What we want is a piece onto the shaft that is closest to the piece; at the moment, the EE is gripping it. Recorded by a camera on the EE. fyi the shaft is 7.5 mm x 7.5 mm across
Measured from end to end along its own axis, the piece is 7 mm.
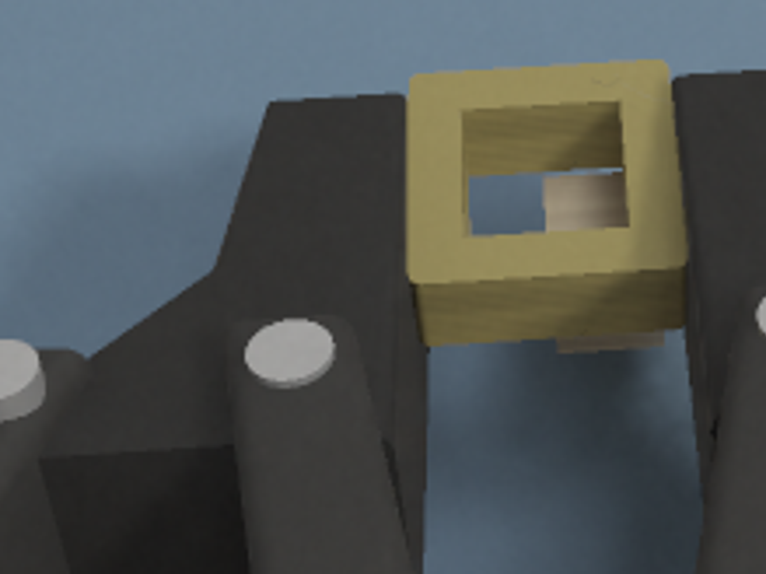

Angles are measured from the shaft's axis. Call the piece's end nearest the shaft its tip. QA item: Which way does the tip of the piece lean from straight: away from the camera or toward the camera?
The tip leans 22° toward the camera.

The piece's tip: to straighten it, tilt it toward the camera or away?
Away, by 22°.

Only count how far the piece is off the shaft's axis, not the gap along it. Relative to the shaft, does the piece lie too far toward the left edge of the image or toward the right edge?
It lies too far toward the left edge.

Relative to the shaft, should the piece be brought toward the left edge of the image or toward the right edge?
It should be brought toward the right edge.

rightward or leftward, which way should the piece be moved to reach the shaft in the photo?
rightward

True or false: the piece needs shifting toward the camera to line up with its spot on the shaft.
False
